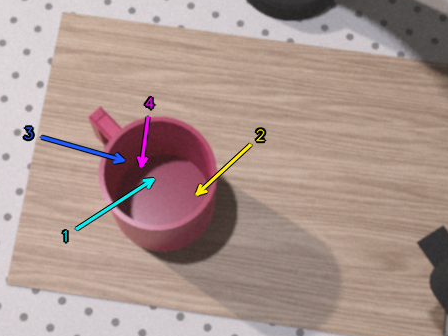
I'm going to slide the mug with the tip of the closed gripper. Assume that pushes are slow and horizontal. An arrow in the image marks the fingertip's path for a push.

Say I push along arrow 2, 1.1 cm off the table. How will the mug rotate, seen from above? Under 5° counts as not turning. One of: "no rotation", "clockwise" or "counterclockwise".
clockwise
